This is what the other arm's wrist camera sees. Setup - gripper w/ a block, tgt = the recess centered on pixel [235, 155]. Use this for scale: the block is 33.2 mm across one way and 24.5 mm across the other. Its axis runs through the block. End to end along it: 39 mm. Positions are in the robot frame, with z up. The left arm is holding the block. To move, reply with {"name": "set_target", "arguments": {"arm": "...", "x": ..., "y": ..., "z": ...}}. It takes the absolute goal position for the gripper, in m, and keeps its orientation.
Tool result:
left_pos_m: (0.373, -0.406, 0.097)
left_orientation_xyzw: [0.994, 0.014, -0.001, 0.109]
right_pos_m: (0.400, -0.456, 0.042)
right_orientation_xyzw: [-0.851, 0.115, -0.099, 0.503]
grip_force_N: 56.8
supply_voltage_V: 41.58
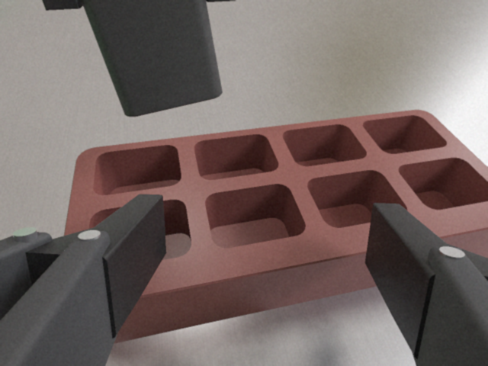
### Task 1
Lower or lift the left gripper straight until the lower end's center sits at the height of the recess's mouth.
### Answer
{"name": "set_target", "arguments": {"arm": "left", "x": 0.373, "y": -0.406, "z": 0.060}}
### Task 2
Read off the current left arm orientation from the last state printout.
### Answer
[0.994, 0.014, -0.001, 0.109]
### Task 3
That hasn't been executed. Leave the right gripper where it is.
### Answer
{"name": "set_target", "arguments": {"arm": "right", "x": 0.400, "y": -0.456, "z": 0.042}}
